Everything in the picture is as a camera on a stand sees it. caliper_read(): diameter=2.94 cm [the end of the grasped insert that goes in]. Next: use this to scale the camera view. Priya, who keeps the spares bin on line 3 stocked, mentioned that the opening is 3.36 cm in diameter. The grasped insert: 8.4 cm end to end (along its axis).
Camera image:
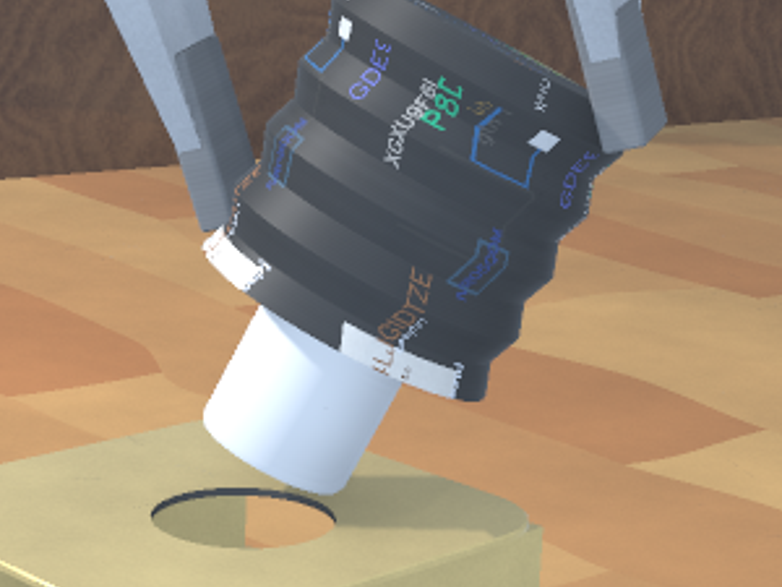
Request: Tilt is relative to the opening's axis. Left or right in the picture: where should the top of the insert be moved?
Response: Left

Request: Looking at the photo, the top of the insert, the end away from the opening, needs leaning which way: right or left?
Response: left

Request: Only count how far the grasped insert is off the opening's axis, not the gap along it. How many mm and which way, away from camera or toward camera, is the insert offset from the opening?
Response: 10 mm away from the camera.

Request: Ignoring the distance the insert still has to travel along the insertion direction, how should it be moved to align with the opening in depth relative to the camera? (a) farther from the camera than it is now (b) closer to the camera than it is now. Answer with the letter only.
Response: b
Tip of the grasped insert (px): (271, 453)
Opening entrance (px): (243, 516)
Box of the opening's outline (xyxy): [150, 487, 335, 548]
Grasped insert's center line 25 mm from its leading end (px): (335, 336)
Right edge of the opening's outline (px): (335, 519)
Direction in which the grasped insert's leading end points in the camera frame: [-0.46, 0.85, 0.24]
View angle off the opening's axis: 71°
